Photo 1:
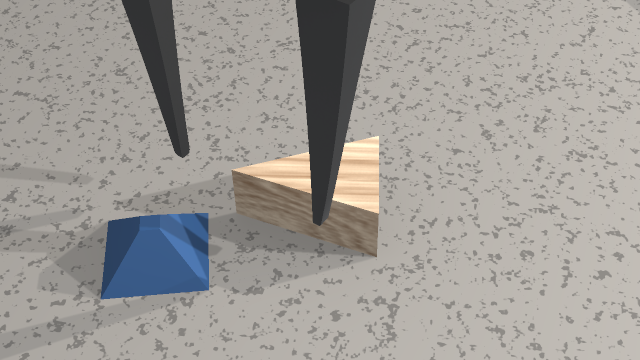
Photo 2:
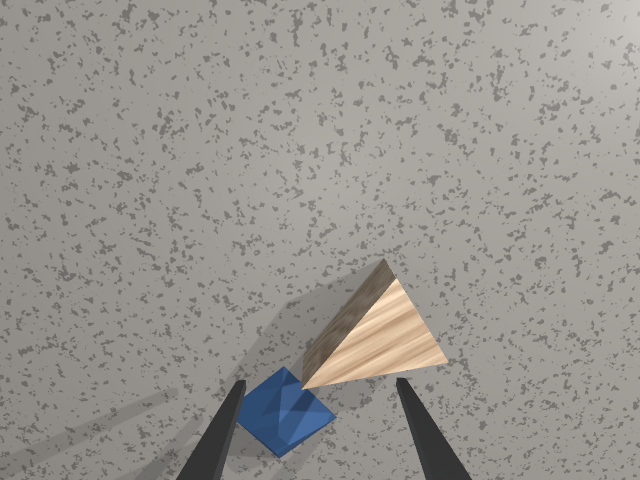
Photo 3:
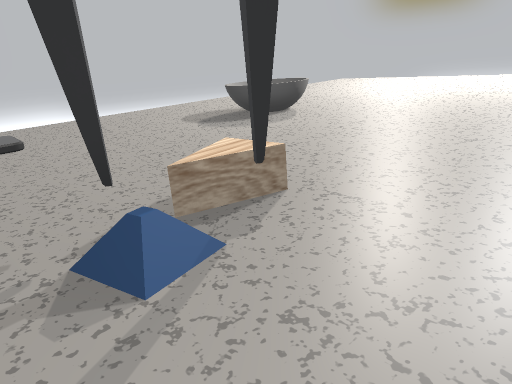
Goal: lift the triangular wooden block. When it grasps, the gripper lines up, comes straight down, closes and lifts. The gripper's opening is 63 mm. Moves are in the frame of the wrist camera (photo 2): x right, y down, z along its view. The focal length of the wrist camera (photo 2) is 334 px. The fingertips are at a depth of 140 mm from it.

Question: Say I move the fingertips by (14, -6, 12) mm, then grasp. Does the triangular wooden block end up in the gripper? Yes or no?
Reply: Yes
